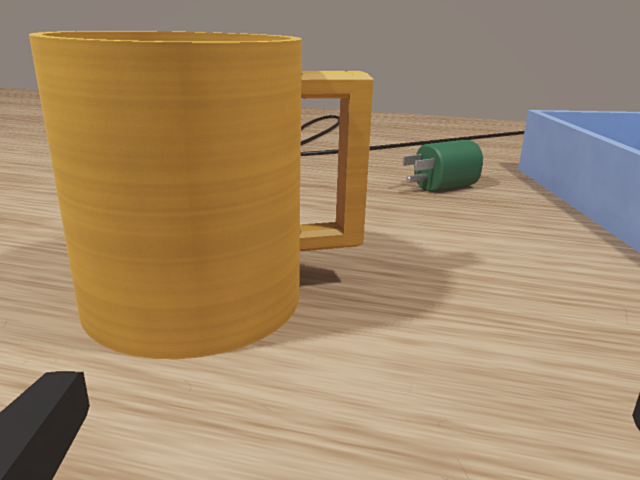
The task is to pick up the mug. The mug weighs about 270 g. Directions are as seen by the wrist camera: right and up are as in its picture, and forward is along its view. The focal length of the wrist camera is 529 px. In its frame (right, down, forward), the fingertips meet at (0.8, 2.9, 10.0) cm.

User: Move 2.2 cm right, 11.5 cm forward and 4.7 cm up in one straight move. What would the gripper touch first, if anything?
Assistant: The mug

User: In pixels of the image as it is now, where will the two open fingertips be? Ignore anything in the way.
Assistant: (267, 192) and (522, 198)

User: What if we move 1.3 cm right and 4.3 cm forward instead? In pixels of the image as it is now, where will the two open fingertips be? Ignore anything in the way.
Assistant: (205, 343) and (589, 350)
